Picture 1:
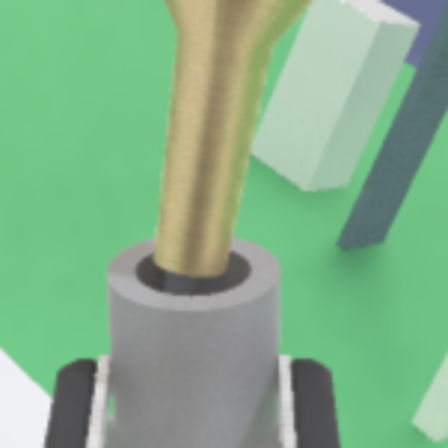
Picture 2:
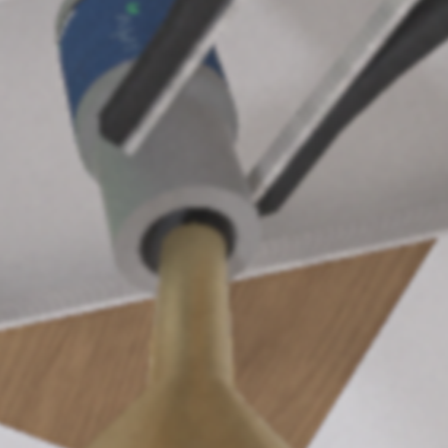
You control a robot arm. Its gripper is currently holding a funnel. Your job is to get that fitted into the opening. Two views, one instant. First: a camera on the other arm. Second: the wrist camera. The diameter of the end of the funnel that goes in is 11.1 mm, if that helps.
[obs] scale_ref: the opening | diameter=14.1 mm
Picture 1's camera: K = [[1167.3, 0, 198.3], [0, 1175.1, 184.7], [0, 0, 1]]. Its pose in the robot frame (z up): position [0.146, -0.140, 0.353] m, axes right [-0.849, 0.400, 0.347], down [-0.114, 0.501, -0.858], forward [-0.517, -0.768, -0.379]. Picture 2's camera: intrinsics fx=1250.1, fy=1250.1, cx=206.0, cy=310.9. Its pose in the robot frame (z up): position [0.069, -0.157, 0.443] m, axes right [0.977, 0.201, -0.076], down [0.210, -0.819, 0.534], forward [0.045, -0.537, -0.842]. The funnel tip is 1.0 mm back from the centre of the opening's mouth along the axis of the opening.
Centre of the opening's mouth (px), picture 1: [193, 269]
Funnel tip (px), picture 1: [189, 263]
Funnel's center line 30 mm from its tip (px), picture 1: [228, 14]
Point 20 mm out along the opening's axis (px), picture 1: [190, 111]
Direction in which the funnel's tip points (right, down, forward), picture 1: [-0.15, 0.96, 0.25]
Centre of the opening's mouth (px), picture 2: [188, 244]
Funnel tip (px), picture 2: [193, 248]
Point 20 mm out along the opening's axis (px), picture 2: [217, 349]
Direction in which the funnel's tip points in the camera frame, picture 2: [0.01, -0.72, 0.69]
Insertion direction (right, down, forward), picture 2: [-0.20, -0.72, 0.67]
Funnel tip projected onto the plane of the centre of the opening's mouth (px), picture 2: [192, 243]
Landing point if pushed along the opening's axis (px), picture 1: [189, 270]
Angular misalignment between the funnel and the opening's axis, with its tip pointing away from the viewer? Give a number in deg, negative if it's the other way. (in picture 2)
+3
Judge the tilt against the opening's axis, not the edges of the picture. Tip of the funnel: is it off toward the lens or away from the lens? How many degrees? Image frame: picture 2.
Away from the lens, 3°
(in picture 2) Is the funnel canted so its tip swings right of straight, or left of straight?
Right
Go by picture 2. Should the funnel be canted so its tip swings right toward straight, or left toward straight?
Left
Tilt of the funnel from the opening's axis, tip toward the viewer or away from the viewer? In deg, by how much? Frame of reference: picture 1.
Toward, 7°
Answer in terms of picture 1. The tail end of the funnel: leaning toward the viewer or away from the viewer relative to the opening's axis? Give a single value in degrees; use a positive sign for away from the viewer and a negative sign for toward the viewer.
+7
